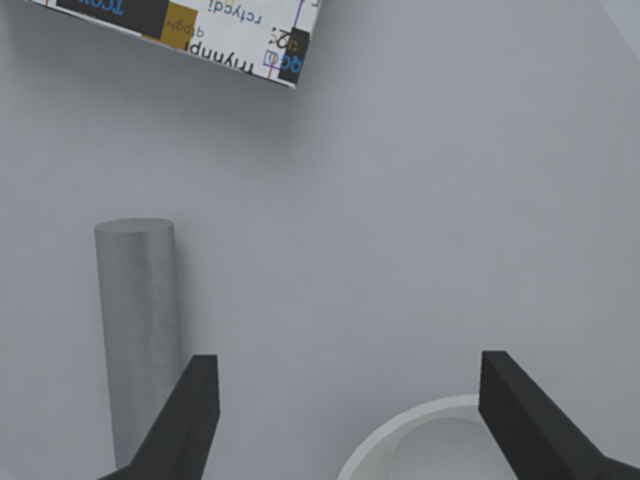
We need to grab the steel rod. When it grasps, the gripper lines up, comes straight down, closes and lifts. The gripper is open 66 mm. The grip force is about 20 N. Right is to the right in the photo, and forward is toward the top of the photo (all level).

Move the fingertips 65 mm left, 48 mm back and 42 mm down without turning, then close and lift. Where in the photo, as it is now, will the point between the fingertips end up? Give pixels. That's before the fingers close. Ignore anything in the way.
(151, 455)

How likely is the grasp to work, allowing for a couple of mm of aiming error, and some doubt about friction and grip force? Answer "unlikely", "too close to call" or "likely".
likely
